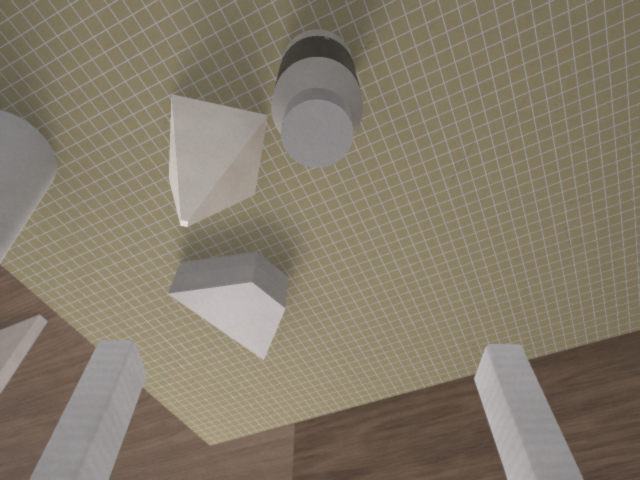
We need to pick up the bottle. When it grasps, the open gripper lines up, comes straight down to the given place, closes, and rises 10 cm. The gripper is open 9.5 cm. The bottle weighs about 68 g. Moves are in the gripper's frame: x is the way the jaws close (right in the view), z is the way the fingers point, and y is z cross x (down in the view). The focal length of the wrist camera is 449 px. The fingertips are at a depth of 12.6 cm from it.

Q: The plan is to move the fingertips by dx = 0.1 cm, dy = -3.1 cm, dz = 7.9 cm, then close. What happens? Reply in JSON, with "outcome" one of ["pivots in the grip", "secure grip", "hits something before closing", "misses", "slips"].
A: {"outcome": "misses"}

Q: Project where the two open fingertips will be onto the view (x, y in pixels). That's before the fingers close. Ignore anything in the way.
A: [193, 139] and [441, 144]

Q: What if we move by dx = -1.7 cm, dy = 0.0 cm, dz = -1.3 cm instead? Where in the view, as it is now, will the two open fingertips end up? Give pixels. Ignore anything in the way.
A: [59, 398] and [428, 401]

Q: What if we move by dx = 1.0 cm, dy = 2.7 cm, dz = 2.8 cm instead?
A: [209, 343] and [467, 345]
